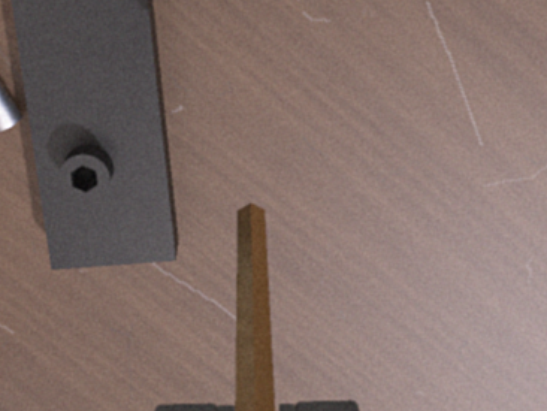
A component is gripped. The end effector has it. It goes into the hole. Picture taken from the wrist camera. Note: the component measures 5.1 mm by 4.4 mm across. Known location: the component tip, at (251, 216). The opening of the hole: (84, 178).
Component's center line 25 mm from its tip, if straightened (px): (251, 290)
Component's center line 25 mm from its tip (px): (252, 291)
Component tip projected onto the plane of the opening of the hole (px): (251, 152)
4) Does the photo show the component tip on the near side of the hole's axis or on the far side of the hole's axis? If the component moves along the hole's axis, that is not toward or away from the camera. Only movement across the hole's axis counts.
Near side
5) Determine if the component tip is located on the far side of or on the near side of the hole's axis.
Near side
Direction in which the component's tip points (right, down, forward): [-0.02, -0.30, 0.95]
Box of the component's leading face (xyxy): [237, 202, 265, 230]
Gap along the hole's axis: 30 mm
